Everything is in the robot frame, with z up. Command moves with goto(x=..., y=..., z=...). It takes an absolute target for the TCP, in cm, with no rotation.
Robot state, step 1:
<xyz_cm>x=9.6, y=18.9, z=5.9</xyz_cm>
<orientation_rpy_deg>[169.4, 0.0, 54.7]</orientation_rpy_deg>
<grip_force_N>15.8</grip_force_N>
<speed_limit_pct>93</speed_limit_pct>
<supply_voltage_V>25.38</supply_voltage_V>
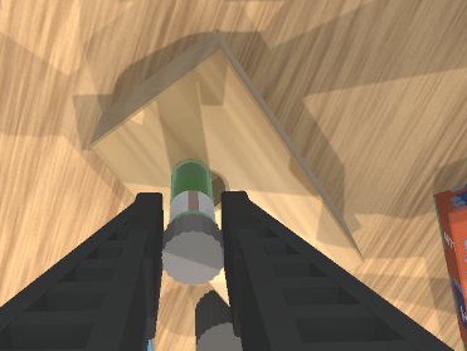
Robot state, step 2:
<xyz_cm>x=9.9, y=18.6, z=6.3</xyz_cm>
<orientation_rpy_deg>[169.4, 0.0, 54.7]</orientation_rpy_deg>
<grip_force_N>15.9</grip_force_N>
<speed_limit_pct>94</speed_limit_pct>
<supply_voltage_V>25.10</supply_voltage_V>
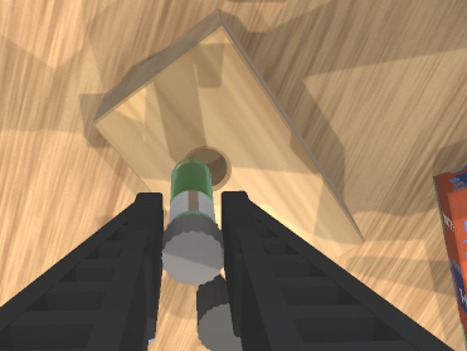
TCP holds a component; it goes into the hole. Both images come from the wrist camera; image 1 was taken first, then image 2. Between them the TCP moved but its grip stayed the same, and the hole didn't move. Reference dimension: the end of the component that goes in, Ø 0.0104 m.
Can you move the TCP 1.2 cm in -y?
goto(x=9.9, y=17.4, z=6.3)

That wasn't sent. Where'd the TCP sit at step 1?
x=9.6, y=18.9, z=5.9
